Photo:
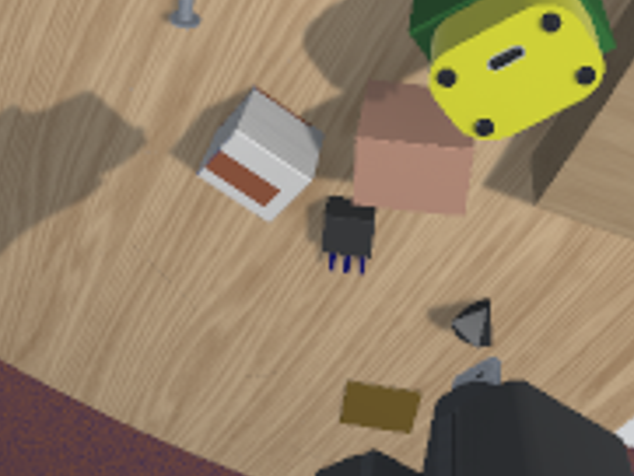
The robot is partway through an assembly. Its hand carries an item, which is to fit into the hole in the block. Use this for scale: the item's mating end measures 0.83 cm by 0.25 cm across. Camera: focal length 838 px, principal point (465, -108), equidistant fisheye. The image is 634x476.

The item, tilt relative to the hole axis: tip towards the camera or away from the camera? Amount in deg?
Hard to tell from this view: probably between 16 degrees towards and 25 degrees away. I'd look again from closer, or from another side.
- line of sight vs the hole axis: 30 degrees
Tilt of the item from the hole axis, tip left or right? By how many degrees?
Can't tell exactly from this view: somewhere between 0 degrees and 34 degrees right. A closer look or another angle would help.
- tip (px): (477, 371)
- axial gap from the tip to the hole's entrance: 83.3 mm
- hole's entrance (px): (506, 58)
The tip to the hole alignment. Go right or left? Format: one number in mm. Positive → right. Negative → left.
6.7
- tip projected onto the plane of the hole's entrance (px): (476, 73)
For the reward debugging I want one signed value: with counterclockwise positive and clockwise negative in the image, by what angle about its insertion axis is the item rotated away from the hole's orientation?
11°
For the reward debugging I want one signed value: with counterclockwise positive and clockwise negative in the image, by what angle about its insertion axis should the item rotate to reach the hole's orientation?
-11°
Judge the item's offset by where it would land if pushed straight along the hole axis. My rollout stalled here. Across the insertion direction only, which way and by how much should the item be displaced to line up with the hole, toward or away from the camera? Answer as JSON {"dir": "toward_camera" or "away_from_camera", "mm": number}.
{"dir": "toward_camera", "mm": 3.7}
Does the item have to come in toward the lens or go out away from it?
in
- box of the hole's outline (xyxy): [488, 46, 523, 69]
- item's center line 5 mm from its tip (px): (474, 394)
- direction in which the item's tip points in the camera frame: [0.09, -0.17, 0.98]
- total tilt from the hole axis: 10 degrees
